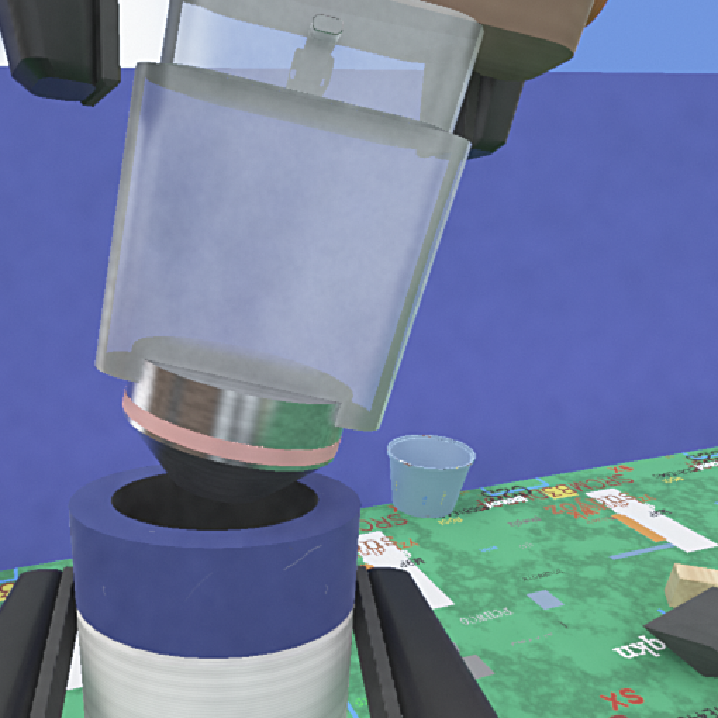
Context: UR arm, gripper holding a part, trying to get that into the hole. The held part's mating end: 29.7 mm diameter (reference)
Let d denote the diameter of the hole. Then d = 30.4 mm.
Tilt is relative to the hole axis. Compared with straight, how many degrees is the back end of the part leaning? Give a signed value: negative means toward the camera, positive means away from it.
-6°
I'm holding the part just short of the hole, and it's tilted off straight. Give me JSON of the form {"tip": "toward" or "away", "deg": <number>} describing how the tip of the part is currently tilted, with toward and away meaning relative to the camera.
{"tip": "away", "deg": 6}
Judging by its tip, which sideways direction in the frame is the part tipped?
Left
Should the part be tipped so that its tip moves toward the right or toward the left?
Its tip should move toward the right.
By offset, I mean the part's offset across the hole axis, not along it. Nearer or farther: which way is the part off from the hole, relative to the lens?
Nearer
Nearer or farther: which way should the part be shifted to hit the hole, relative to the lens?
Farther
